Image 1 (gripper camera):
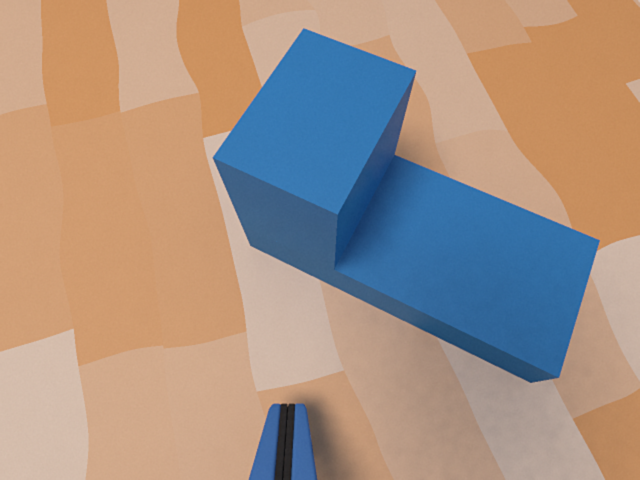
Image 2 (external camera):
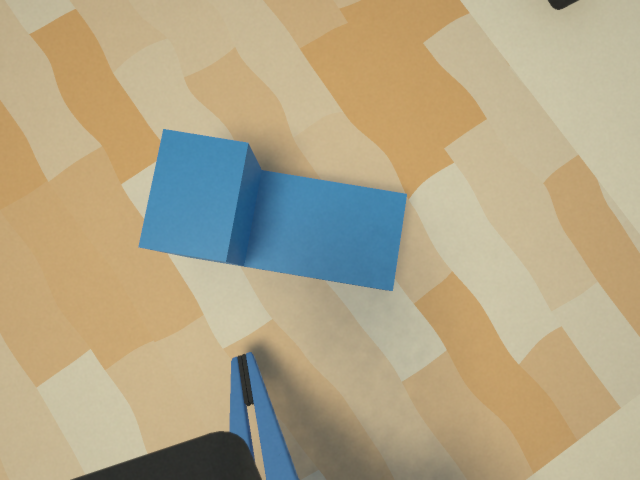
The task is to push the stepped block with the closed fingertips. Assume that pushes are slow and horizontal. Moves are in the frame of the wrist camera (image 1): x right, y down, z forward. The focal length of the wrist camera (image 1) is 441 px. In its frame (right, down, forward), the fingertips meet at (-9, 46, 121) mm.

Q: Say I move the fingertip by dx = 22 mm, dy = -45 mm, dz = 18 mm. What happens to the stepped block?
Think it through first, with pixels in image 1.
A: The push goes from (288, 407) to (361, 243).
In image 1, it goes mostly up.
The center of mass is at (378, 210). Projected to the push's height, it's at (376, 220).
The push's line passes through the center of mass.
Pushing up, through the center of mass, slides it with almost no turn.
Answer: It slides along with almost no turn.

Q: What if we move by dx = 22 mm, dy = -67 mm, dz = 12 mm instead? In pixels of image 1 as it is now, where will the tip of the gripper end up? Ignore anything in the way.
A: (365, 171)

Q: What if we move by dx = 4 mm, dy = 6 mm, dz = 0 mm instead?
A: (301, 429)
